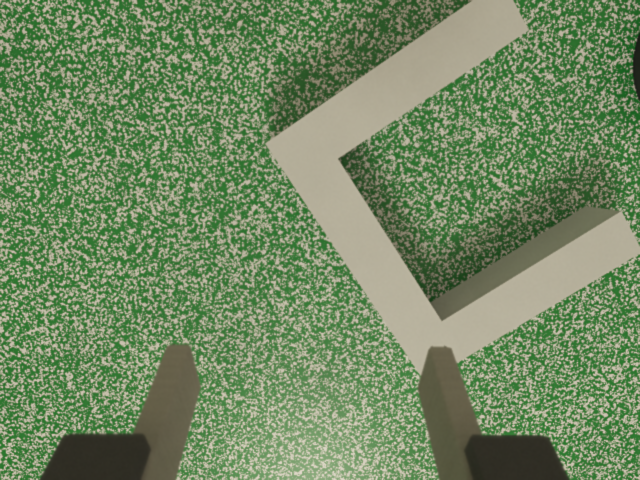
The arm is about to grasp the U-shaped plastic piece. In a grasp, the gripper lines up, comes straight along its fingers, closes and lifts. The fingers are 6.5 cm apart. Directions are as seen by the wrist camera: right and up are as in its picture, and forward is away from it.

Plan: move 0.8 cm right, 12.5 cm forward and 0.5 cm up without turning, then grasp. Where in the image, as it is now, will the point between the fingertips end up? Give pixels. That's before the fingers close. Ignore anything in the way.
(327, 290)

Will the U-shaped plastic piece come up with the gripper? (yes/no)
no
